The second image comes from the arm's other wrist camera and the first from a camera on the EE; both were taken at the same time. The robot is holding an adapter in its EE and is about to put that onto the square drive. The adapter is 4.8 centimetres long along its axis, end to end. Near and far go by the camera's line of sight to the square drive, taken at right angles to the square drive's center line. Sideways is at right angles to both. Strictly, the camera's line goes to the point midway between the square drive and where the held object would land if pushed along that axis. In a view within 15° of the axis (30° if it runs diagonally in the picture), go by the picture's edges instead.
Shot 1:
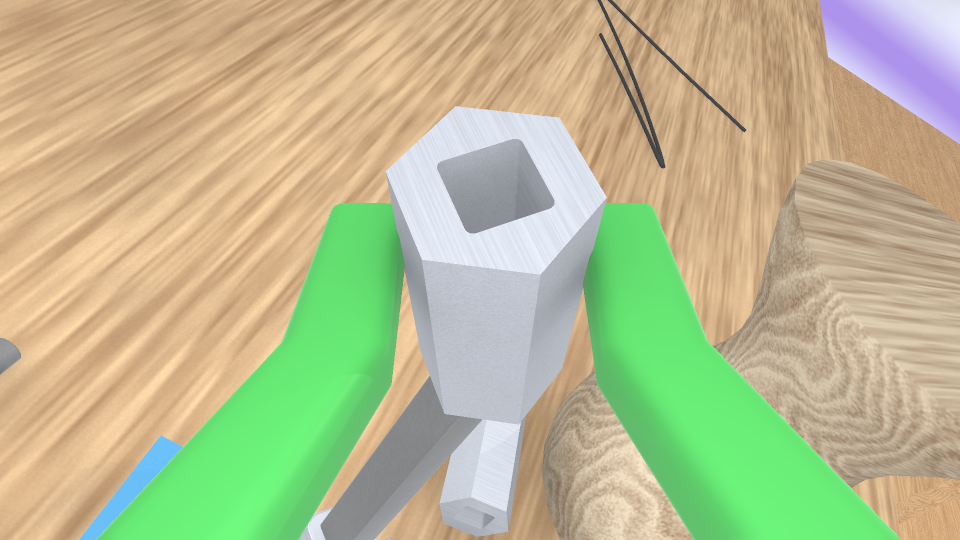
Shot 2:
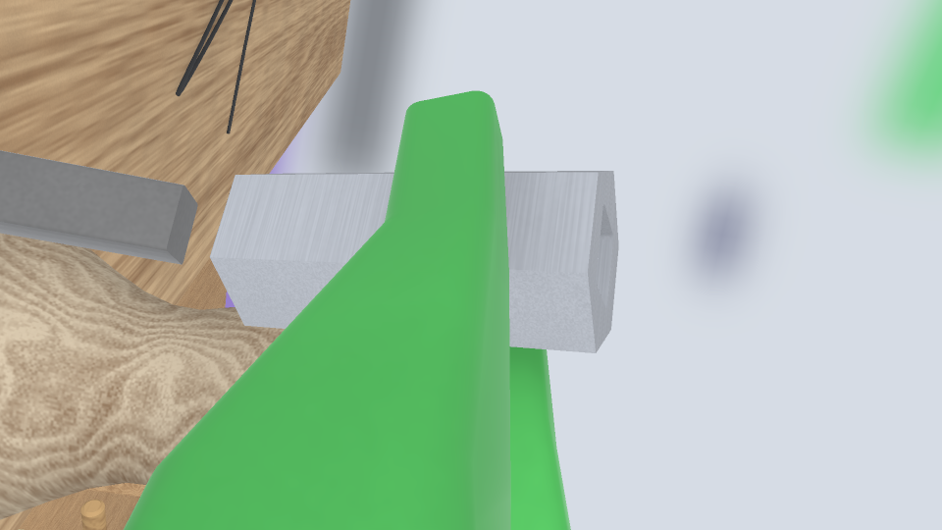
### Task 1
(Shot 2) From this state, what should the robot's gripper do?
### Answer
Tilt the adapter's rear end 7 deg toward the bottom of the picture and 27 deg to the far side, pivoting on its leading end. Roll it 6 deg counterclockwise, as seen from its rear end. Move the adapter 0.8 mm toward the top of the picture and 1.3 mm to the far side. Then guide it straight on.
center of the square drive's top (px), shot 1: (463, 389)
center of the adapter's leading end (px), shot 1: (490, 360)
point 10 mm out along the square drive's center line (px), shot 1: (488, 359)
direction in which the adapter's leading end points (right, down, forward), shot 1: [0.00, 0.50, 0.87]
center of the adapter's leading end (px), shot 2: (265, 246)
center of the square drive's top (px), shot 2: (183, 226)
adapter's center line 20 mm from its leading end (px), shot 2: (392, 250)
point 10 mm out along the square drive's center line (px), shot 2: (254, 238)
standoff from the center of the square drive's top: 11.8 mm
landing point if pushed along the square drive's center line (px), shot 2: (179, 230)
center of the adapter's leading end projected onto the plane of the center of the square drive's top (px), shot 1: (461, 395)
